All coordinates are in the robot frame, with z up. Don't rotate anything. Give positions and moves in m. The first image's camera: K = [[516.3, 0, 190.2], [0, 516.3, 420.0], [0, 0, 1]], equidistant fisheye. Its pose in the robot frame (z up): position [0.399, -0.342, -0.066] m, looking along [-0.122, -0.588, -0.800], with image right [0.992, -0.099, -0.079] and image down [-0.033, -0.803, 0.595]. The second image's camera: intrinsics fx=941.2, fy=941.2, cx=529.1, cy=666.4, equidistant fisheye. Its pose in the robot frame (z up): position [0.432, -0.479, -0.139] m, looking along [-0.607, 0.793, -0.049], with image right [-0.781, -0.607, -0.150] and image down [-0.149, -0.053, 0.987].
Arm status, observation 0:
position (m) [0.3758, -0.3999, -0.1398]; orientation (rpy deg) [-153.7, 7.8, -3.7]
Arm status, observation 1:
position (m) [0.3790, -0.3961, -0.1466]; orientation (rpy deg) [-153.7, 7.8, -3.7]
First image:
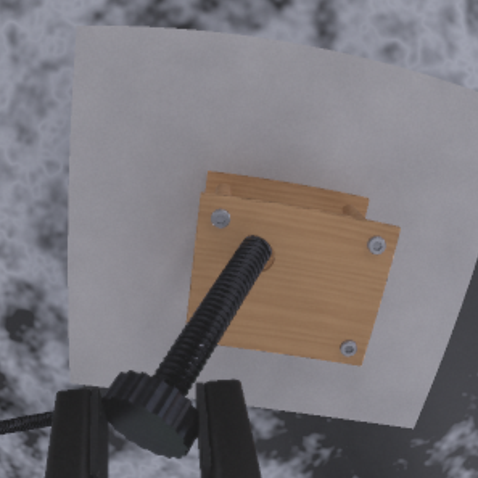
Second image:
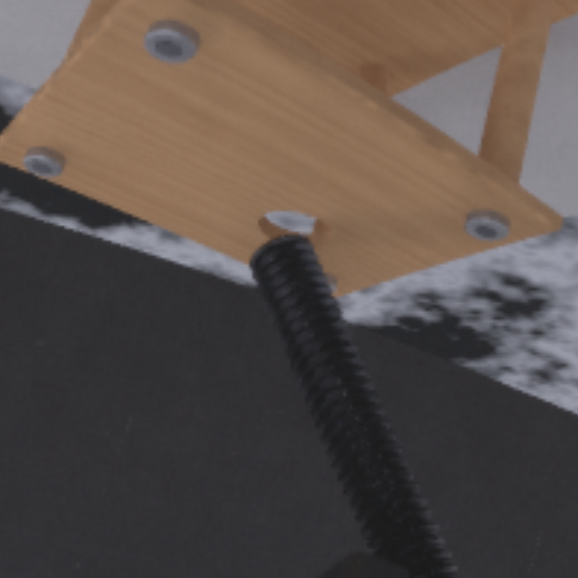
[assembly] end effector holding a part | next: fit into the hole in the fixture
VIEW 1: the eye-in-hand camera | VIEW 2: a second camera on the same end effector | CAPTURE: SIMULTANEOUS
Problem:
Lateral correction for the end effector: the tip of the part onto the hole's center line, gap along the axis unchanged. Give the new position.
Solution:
[0.3788, -0.3991, -0.1466]
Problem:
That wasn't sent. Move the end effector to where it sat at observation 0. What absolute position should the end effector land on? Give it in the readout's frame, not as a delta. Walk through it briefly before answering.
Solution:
Now at [0.3790, -0.3961, -0.1466]
Move by [-0.0032, -0.0038, 0.0068]
x: 0.3790 - 0.0032 = 0.3758
y: -0.3961 - 0.0038 = -0.3999
z: -0.1466 + 0.0068 = -0.1398
Final answer: [0.3758, -0.3999, -0.1398]
